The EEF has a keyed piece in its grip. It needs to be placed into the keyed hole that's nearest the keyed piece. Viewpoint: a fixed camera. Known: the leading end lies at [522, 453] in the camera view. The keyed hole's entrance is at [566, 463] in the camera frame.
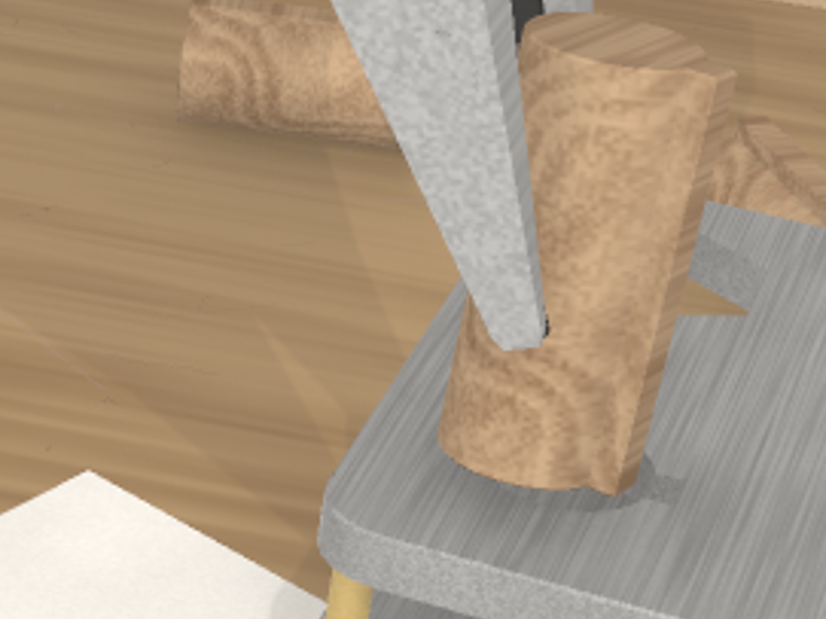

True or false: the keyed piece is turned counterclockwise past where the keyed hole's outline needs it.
False
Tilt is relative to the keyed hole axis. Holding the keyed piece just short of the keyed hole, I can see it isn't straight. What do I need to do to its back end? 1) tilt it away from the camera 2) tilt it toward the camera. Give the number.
2
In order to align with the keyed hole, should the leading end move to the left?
no
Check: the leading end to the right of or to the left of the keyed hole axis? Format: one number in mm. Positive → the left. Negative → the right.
5.2
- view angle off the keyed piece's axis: 66.9 degrees
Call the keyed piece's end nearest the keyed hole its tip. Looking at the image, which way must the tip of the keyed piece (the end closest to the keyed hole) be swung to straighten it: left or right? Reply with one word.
right
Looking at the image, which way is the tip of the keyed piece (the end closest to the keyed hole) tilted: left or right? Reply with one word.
left
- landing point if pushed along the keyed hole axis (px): [514, 490]
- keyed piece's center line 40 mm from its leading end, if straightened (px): [584, 135]
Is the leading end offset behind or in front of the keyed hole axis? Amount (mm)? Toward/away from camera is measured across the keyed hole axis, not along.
in front, 8.3 mm
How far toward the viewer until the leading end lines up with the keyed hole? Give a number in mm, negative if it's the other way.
-8.3
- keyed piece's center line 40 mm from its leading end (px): [598, 120]
